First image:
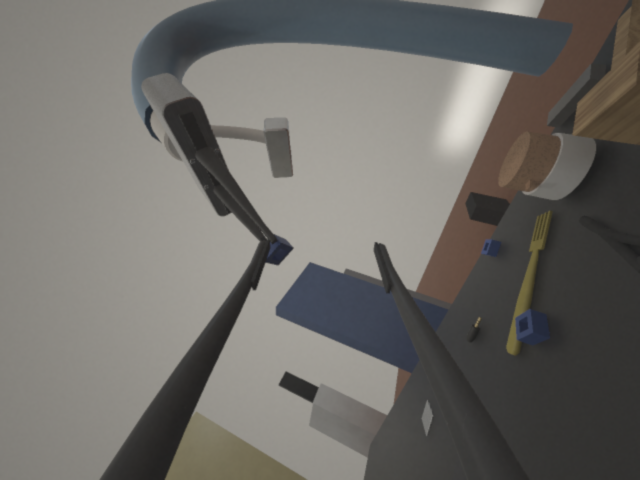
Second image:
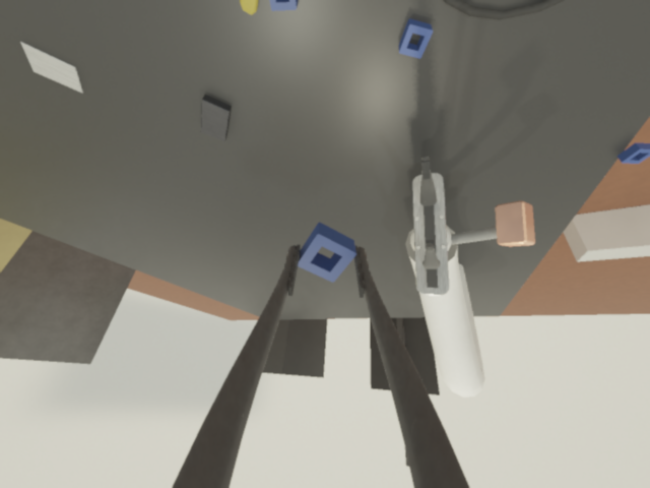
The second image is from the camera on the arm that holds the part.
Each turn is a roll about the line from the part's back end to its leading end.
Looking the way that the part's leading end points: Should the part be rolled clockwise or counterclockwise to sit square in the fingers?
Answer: counterclockwise
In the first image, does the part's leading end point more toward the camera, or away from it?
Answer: toward
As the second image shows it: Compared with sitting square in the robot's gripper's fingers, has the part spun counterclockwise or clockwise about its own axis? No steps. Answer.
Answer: clockwise
